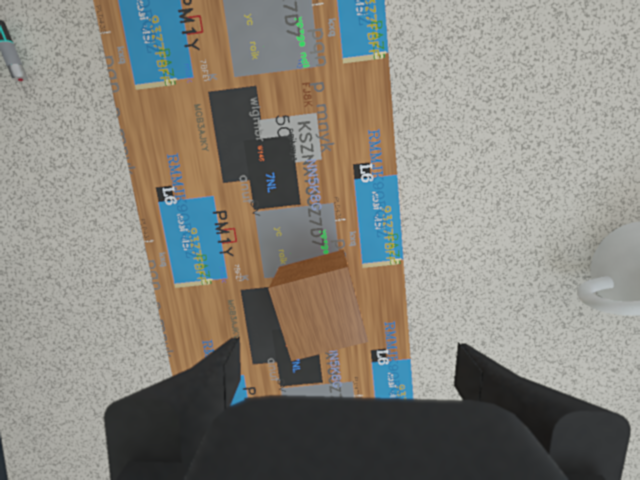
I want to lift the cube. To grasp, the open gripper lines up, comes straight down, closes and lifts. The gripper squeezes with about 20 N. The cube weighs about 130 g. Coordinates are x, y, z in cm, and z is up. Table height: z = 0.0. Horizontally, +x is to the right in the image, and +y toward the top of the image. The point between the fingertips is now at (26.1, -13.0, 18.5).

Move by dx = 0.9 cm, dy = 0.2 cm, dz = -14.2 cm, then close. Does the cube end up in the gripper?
No.

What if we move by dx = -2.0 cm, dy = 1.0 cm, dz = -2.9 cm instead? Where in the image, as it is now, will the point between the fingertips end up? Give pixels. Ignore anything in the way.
(300, 306)
